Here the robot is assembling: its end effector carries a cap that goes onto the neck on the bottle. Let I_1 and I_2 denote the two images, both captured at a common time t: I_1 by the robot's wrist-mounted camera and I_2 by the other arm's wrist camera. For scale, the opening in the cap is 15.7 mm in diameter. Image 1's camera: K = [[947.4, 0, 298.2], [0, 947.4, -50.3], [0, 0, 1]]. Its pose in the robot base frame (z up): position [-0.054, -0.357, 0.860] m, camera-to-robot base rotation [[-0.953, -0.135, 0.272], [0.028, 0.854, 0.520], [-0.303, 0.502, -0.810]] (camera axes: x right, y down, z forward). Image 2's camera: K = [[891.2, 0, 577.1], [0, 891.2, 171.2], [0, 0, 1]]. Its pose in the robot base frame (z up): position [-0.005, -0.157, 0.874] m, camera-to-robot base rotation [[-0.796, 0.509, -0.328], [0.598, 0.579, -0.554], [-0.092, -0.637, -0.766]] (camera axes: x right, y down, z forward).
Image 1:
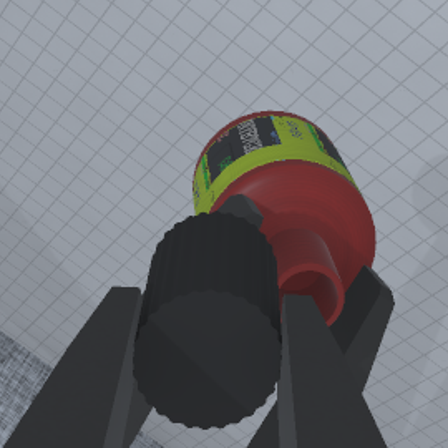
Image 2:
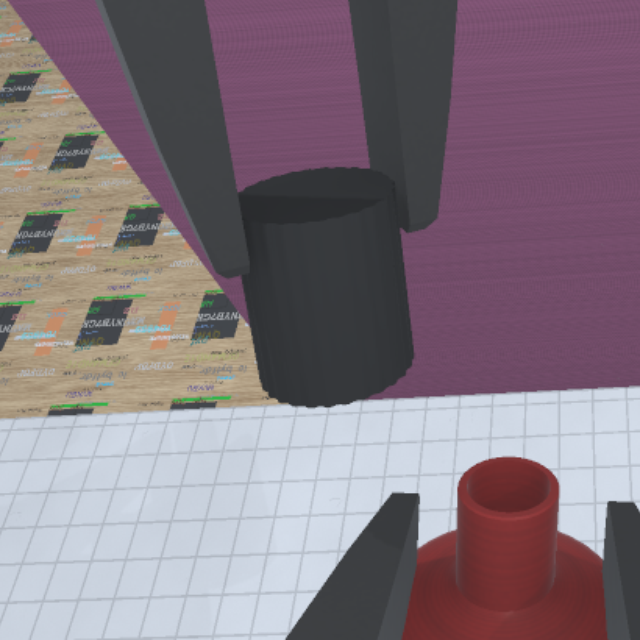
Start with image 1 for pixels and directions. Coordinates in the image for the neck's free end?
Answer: (307, 300)
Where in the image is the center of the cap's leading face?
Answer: (214, 271)
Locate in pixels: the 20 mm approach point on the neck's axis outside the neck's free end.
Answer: (327, 362)
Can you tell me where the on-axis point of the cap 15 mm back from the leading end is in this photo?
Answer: (210, 319)
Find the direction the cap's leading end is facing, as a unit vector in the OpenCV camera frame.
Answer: [-0.05, -0.15, 0.99]
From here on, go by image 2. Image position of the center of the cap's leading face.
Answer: (338, 364)
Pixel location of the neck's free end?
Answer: (508, 485)
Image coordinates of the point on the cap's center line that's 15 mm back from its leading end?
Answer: (324, 267)
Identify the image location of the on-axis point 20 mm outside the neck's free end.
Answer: (514, 359)
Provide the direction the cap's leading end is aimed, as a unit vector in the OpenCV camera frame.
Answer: [0.04, 0.94, 0.33]
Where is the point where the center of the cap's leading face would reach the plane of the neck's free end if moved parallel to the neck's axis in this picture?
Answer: (340, 468)
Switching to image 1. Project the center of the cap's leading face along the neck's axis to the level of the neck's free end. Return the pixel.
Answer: (207, 226)
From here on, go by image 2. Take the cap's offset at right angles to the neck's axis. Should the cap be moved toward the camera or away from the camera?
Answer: toward the camera
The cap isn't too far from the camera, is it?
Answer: Yes, it is.
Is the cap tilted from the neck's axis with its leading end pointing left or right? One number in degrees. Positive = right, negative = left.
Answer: 5.8
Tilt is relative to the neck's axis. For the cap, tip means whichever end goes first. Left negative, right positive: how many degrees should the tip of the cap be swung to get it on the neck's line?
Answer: -5.8°
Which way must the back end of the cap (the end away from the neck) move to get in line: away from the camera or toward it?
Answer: Away from the camera
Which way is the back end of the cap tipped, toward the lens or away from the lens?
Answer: Toward the lens
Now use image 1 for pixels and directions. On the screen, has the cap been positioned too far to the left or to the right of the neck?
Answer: It has been positioned too far to the left.
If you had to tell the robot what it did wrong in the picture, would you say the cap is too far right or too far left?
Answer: I'd say it's too far left.
